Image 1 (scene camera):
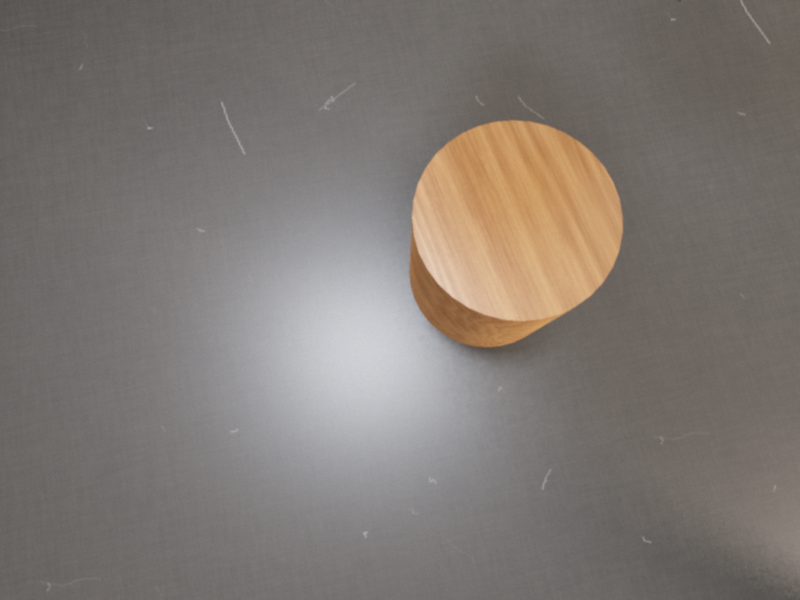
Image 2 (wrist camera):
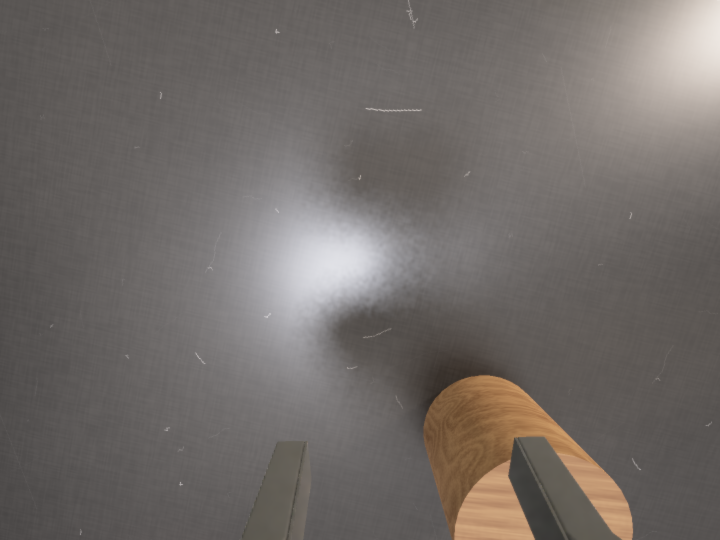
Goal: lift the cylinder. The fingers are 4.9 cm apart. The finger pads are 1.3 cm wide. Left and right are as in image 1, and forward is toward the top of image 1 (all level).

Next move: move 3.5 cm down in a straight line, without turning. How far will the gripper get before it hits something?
All the way
